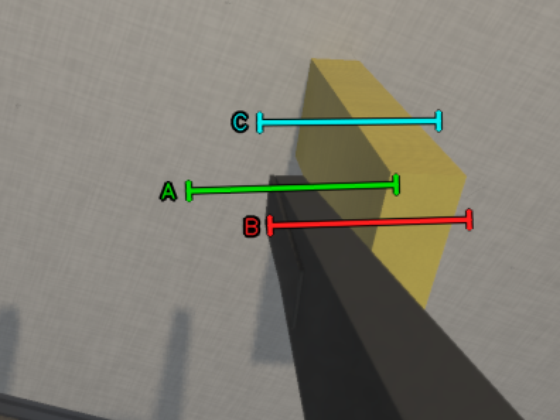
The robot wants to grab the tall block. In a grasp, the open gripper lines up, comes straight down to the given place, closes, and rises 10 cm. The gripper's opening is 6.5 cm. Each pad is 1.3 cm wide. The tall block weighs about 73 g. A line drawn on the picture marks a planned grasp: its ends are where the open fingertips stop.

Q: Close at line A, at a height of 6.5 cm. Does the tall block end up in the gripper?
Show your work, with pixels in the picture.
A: Open fingertips: [188, 191] and [396, 184]
Way in: a finger hits the tall block at [432, 257].
Answer: No
